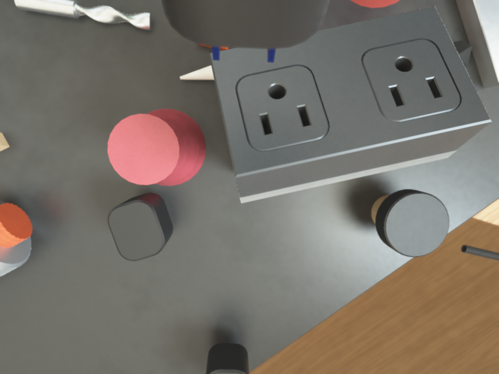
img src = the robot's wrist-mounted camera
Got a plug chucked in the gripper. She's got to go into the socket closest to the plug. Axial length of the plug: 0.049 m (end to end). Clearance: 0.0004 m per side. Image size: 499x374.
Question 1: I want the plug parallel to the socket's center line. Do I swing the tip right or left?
Right
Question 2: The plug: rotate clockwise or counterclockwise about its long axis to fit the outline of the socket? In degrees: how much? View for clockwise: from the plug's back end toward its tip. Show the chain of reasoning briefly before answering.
Across its tip, its midline runs from [214, 33] to [273, 35]
Matched to the socket, that would run from [215, 38] to [272, 30]
So it's rolled about 13° clockwise
Final answer: 13° counterclockwise
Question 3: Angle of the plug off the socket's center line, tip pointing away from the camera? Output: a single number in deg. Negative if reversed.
-1
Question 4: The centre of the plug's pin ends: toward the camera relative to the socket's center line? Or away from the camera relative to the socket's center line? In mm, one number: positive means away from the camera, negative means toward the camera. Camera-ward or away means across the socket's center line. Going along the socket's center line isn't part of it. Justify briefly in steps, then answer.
Tip at [244, 34], socket at [281, 106]
Gap along the axis ≈ 32.3 mm
Pushed straight in, it lands at [250, 105]
Its miss has a component of 1.3 px away from the camera
Scale that way ≈ 2.66 px/mm
Offset = 1.3 / 2.66 = 0.5 mm
Final answer: 0.5
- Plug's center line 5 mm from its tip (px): [244, 18]
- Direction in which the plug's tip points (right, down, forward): [-0.04, 0.33, 0.94]
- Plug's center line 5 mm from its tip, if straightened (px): [242, 18]
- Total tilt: 5°
